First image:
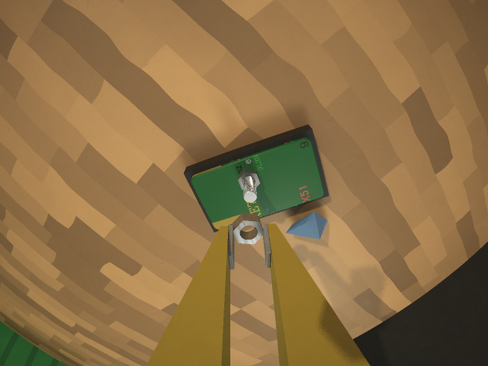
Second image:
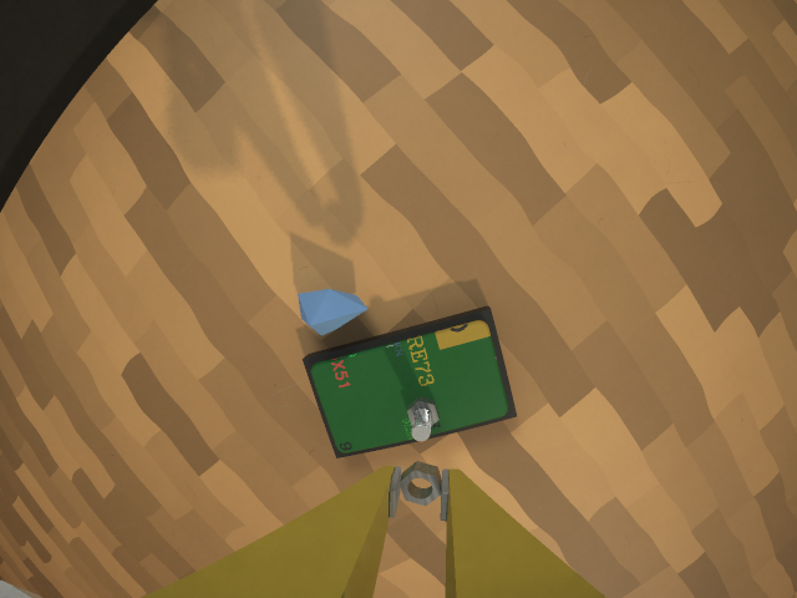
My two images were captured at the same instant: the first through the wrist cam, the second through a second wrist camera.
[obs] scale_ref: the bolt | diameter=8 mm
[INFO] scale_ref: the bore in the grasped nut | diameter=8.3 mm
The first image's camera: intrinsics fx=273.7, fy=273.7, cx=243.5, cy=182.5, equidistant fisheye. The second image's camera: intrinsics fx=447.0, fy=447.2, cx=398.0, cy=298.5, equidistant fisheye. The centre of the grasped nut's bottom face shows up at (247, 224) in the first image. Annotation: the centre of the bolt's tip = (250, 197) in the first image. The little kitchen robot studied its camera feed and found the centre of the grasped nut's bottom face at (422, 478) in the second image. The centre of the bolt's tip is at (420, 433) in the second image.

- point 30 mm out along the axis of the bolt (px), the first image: (252, 227)
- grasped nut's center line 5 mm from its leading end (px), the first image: (248, 230)
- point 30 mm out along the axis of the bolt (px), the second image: (416, 467)
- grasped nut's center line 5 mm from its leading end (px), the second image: (420, 485)
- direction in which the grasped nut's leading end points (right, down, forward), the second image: [0.18, -0.14, 0.97]
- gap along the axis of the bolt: 32 mm
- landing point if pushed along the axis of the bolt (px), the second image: (426, 440)
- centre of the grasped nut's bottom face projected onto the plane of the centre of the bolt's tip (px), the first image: (245, 192)
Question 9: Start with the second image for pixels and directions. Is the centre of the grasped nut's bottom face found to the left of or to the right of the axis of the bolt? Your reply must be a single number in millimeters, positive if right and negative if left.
+3
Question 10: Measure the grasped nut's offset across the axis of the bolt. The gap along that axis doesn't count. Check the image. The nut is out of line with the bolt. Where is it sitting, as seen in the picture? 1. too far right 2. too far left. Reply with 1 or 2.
1
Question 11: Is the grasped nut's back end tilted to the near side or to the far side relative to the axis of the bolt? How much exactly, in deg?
far side, 2.2°
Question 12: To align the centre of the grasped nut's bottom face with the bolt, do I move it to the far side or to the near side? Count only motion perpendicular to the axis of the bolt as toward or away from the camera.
near side
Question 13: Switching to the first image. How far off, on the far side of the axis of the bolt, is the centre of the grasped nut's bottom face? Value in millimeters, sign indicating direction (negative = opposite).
-3
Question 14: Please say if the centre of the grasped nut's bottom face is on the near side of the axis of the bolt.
yes
